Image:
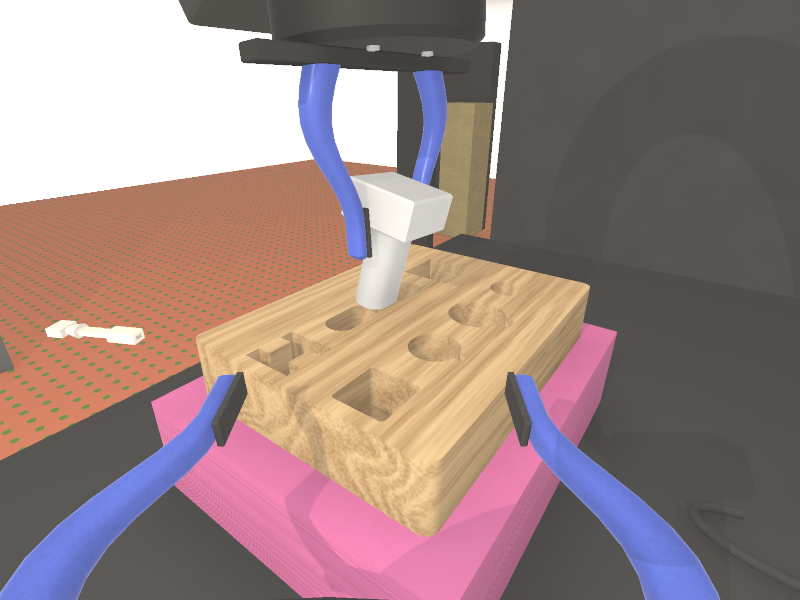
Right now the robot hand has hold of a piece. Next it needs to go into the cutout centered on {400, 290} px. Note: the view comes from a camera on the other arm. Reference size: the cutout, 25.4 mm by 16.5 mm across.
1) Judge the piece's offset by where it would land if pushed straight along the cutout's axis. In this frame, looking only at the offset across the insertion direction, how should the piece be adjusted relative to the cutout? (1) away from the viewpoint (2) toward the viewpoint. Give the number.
1

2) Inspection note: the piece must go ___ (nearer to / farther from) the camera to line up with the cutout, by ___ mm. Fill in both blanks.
Farther from, 14.8 mm

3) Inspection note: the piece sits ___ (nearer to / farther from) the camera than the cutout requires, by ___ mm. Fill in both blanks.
Nearer to, 14.8 mm

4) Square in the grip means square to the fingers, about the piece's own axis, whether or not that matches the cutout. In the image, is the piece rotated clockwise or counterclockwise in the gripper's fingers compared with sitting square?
counterclockwise

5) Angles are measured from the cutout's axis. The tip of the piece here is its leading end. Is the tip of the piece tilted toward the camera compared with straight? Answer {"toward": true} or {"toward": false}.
{"toward": false}

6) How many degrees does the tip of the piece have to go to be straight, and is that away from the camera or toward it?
4°, toward the camera

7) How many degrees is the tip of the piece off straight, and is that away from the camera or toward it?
4°, away from the camera

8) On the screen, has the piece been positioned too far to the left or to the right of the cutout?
It has been positioned too far to the left.

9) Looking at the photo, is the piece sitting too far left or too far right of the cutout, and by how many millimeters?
Too far left, 12.6 mm

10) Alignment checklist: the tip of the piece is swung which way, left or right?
left
